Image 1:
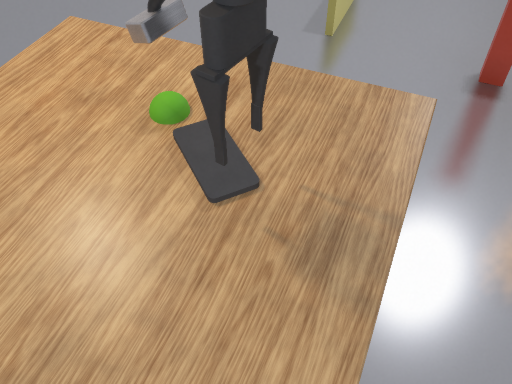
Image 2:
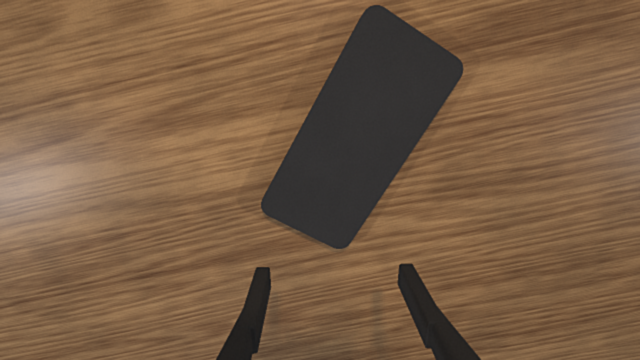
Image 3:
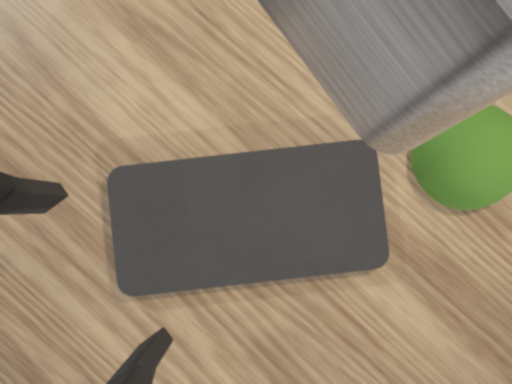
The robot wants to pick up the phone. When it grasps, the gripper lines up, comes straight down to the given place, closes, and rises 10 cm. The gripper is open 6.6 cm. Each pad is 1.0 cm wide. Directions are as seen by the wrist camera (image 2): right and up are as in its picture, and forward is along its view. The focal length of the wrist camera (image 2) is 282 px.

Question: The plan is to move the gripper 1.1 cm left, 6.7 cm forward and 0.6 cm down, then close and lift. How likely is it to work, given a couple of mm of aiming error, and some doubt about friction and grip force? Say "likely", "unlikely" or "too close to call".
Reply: unlikely

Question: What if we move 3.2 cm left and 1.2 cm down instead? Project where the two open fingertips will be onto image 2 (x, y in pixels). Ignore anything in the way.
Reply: [208, 301] and [336, 297]

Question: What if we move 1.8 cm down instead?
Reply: [270, 311] and [397, 308]

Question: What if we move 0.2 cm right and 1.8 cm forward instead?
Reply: [280, 266] and [393, 263]

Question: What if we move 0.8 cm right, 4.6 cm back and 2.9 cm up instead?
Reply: [269, 240] and [455, 236]
